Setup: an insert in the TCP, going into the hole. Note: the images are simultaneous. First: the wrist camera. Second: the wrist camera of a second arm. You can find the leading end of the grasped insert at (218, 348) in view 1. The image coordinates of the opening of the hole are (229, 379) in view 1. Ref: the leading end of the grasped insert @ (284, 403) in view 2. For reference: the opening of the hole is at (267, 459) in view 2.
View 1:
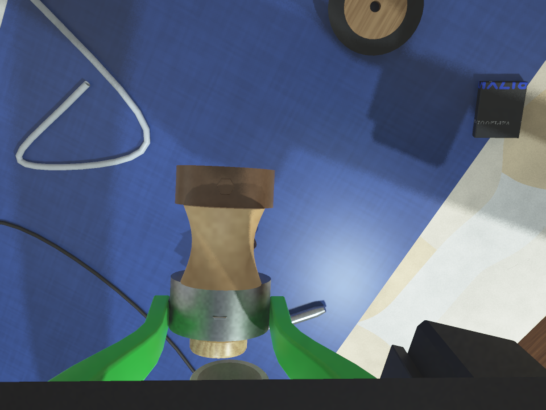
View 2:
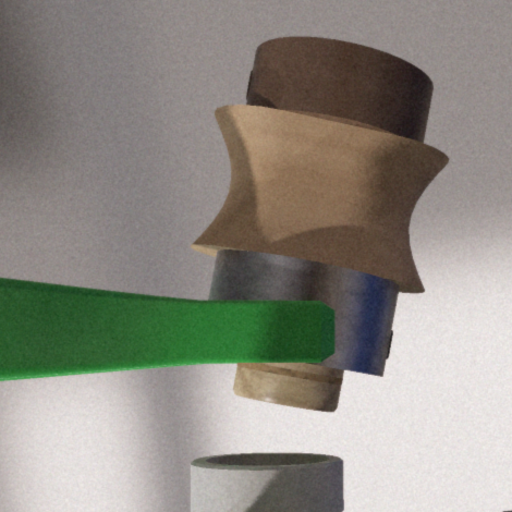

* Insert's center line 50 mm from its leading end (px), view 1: (225, 171)
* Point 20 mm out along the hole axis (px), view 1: (231, 314)
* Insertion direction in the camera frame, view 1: [-0.05, 0.97, 0.22]
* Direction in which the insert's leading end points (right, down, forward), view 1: [-0.05, 1.00, 0.04]
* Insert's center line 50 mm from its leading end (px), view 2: (343, 77)
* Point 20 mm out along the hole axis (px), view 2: (267, 323)
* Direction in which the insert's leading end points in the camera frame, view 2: [-0.18, 0.98, 0.01]
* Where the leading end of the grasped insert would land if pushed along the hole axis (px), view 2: (284, 456)
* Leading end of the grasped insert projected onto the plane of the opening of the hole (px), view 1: (217, 374)
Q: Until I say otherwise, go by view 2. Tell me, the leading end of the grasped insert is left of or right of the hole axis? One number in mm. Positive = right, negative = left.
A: +2.6
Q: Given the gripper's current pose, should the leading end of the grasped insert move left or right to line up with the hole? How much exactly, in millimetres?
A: Left, 2.6 mm
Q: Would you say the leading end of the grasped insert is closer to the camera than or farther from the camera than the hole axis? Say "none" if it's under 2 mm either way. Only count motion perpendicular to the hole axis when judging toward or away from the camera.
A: Farther
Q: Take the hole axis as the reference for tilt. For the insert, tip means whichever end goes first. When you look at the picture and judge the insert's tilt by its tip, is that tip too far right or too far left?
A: The tip is too far left.
